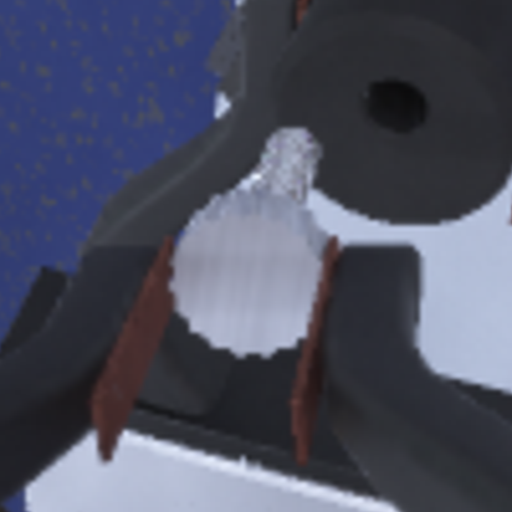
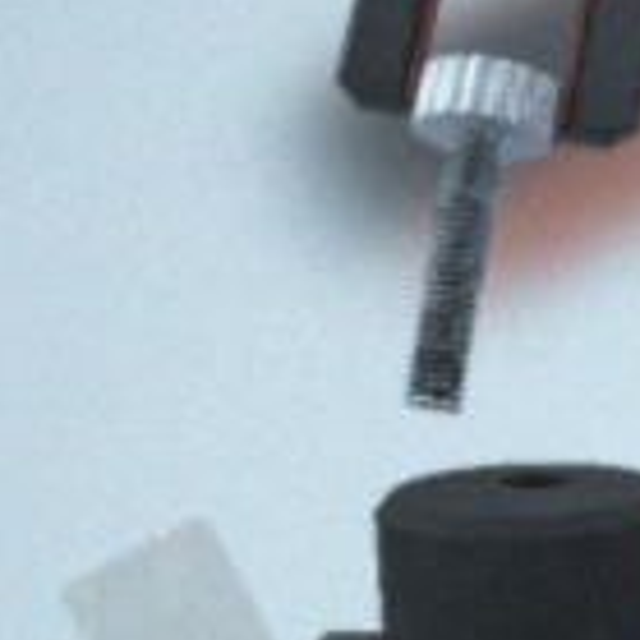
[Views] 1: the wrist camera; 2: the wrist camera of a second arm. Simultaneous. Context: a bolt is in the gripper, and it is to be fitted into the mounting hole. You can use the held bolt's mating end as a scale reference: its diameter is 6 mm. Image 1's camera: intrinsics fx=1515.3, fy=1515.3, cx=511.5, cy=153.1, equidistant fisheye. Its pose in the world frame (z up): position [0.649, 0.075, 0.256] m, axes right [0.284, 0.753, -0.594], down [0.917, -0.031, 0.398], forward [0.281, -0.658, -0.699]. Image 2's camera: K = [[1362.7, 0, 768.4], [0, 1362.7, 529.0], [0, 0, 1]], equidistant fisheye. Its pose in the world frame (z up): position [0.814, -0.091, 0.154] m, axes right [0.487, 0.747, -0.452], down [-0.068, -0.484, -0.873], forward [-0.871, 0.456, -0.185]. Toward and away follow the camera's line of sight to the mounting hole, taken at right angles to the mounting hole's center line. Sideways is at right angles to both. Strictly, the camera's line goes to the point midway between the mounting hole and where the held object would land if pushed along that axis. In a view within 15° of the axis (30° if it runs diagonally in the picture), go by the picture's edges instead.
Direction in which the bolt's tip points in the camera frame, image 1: [-0.01, -0.36, 0.93]
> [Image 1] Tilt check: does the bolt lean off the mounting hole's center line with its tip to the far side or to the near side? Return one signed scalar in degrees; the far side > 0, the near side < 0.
+18
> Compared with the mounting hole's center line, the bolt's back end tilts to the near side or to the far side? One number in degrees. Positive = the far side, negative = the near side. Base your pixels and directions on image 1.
-18
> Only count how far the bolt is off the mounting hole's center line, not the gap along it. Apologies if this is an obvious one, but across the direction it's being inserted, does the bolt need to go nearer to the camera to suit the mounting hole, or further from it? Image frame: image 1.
nearer
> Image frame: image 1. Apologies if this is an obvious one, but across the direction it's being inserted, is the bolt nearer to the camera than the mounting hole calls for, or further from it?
further
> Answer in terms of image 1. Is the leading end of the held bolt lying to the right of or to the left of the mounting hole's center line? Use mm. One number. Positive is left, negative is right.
+8
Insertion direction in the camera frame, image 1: [0.17, -0.58, 0.79]
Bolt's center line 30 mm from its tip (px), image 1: [253, 270]
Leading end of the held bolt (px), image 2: [432, 407]
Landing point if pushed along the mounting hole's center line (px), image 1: [312, 112]
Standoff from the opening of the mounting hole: 8 mm
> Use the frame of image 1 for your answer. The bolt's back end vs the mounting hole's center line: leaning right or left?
Right
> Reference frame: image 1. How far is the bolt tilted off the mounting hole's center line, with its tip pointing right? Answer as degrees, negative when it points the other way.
-3
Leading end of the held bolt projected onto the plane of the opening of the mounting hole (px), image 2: [435, 486]
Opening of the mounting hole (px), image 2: [535, 479]
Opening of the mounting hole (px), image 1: [395, 108]
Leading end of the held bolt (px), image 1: [293, 151]
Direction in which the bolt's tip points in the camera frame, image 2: [-0.13, 0.99, -0.07]
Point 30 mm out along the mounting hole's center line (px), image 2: [530, 170]
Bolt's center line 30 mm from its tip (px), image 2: [485, 113]
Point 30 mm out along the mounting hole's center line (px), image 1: [322, 283]
